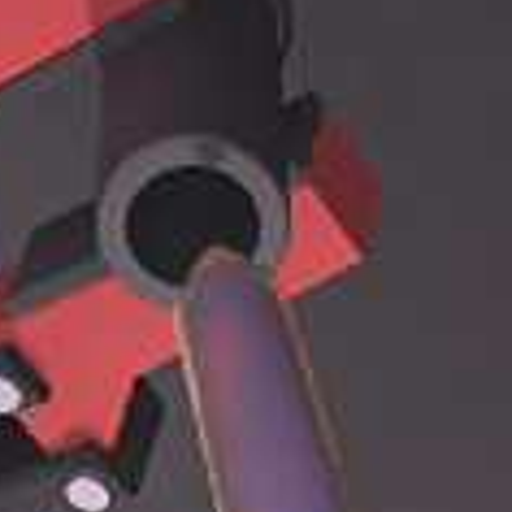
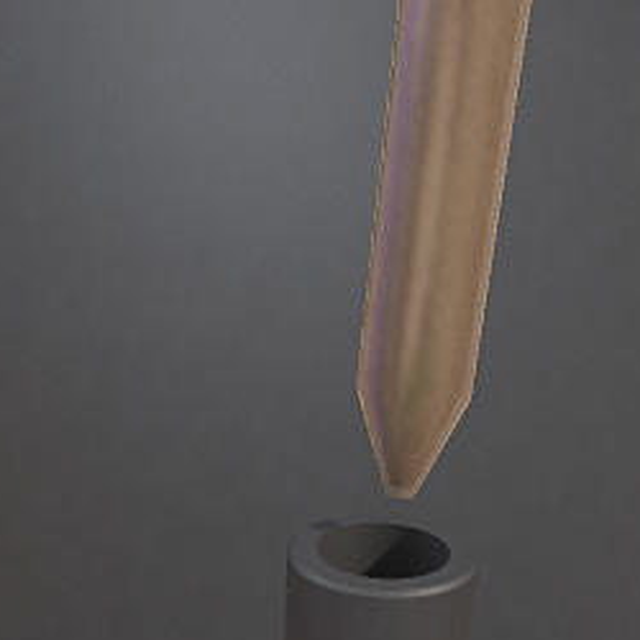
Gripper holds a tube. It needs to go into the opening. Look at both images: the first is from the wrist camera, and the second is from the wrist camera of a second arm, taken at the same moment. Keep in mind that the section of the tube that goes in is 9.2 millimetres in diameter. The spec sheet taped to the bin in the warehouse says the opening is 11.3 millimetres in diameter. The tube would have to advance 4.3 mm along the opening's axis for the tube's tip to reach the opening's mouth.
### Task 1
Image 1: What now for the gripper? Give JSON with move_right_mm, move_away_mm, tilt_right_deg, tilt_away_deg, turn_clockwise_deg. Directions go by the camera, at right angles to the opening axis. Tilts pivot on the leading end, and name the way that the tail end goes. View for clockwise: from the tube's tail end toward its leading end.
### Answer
{"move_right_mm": -1.8, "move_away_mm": -0.2, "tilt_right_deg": -7, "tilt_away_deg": 1, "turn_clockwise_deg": 0}
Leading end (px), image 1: (216, 258)
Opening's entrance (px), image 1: (193, 228)
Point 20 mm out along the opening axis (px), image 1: (194, 366)
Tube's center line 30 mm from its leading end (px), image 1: (275, 474)
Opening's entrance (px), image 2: (383, 549)
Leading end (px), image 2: (400, 494)
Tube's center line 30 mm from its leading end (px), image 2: (454, 80)
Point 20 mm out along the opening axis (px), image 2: (403, 301)
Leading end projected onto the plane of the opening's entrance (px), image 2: (396, 543)
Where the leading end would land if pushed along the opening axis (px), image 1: (215, 230)
